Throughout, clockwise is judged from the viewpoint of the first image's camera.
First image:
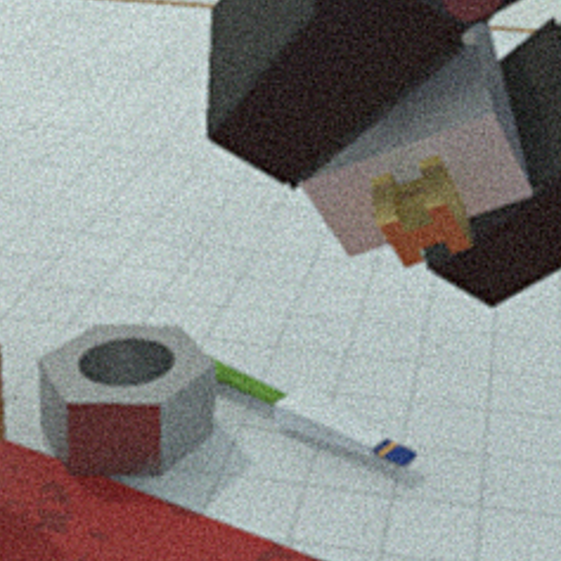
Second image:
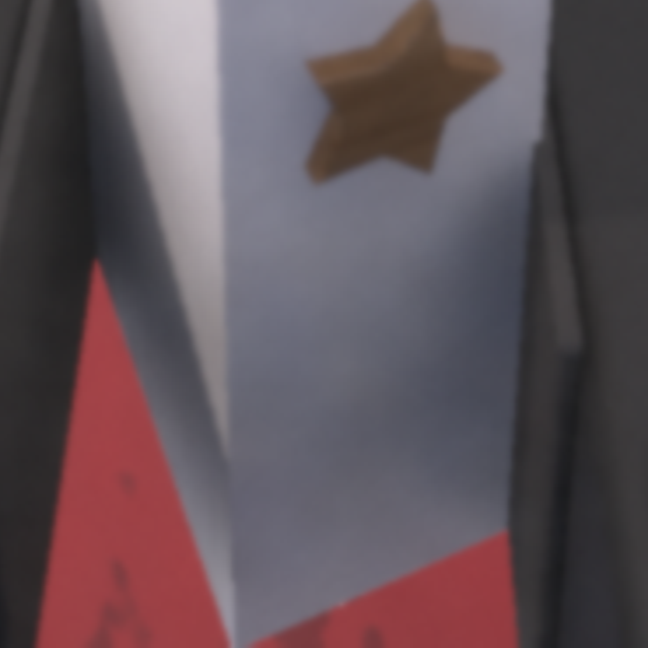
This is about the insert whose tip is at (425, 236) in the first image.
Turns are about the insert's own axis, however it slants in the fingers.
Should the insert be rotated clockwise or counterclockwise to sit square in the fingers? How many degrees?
23.2° counterclockwise

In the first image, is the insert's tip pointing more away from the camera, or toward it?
toward
